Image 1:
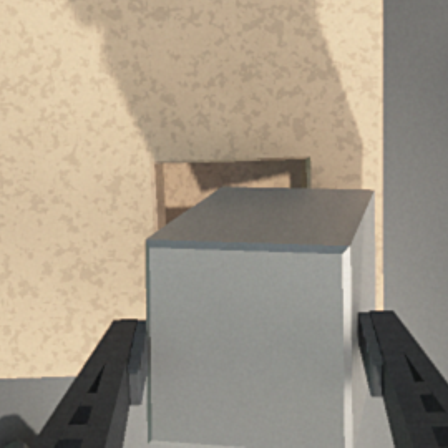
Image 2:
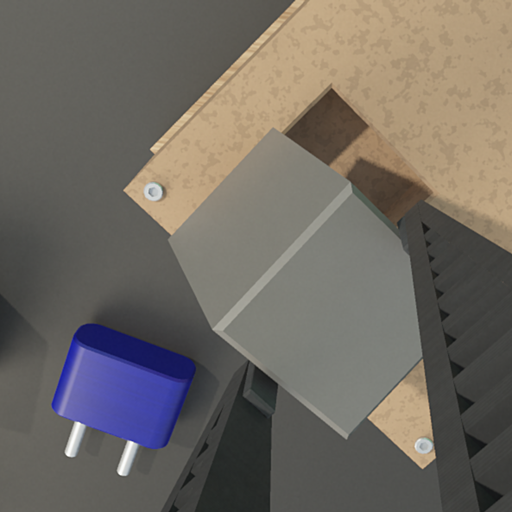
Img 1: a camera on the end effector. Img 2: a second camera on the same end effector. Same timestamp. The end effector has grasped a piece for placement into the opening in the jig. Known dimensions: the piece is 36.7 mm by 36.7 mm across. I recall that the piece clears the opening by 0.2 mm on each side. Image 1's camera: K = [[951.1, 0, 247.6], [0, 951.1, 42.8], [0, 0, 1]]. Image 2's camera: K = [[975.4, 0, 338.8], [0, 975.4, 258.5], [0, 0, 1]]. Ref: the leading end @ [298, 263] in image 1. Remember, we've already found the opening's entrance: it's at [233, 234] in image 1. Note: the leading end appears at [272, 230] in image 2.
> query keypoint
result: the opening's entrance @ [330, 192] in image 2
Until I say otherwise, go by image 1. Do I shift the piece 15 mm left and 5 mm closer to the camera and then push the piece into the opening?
No. Swing the piece's tail end 11° right and 12° farther from the camera, pivoting on its leading end. Then make that move, and guide it straight in.
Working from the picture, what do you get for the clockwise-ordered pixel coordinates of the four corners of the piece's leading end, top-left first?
[227, 190], [370, 193], [371, 339], [229, 331]
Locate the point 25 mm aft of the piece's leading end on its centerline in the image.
[281, 291]
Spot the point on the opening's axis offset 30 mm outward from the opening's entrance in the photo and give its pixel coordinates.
[232, 290]
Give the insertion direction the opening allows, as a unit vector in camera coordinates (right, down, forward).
[-0.01, -0.20, 0.98]
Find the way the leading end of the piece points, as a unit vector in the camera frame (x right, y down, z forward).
[0.20, -0.01, 0.98]
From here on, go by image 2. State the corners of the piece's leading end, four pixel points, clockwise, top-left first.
[271, 133], [365, 224], [273, 322], [174, 237]
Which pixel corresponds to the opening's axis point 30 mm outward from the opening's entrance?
[330, 223]
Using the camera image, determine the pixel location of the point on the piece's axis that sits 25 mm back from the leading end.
[298, 259]
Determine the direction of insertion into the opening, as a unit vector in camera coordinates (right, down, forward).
[-0.01, -0.30, 0.95]
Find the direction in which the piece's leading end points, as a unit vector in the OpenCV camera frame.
[-0.29, -0.29, 0.91]
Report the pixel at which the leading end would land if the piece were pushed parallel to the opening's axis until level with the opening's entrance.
[274, 221]
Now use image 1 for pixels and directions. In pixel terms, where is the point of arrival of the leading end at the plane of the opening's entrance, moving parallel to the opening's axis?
[296, 249]
